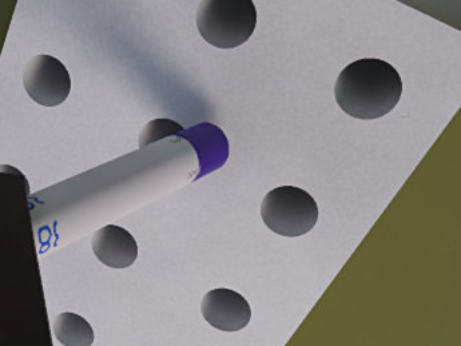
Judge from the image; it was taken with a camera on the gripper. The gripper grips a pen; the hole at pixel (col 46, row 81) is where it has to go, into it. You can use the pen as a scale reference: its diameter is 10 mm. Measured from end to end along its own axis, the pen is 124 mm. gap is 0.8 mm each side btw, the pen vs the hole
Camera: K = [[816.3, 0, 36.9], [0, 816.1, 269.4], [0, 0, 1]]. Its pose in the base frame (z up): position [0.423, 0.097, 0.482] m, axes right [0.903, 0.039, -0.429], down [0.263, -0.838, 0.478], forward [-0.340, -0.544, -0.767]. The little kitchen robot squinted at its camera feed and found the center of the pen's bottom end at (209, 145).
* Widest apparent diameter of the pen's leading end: 39 px
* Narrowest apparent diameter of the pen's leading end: 33 px
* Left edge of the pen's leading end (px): (193, 140)
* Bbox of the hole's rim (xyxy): [22, 54, 70, 106]
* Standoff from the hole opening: 3.4 mm
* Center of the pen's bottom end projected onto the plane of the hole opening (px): (214, 139)

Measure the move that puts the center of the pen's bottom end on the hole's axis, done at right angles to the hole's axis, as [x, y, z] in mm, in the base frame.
[-38.3, 5.1, 0.0]

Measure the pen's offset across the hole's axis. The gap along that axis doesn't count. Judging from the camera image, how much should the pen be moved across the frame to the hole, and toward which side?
38.1 mm toward the left

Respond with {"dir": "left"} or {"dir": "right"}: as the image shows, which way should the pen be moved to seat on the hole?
{"dir": "left"}

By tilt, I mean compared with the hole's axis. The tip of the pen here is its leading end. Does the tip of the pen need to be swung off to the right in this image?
No.

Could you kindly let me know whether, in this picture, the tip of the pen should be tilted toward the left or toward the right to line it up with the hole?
The tip should be tilted toward the left.

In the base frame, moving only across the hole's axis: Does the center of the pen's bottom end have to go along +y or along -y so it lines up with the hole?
+y

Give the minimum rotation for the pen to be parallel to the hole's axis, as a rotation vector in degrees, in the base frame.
[3, 16, 0]

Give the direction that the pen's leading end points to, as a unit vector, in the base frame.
[0.28, -0.05, -0.96]

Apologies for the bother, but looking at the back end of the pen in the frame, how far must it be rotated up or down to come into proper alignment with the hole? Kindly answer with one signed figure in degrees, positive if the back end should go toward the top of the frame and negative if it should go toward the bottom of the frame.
-3°

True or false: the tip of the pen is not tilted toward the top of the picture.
True

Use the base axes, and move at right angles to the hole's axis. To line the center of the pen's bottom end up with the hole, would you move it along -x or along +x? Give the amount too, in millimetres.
-x, 38.3 mm

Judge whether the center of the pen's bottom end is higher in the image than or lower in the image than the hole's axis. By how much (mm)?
Lower, 6.8 mm

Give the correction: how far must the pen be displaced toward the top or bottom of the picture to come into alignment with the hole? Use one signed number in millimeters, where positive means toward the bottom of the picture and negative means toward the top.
-6.8 mm
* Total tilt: 17 degrees
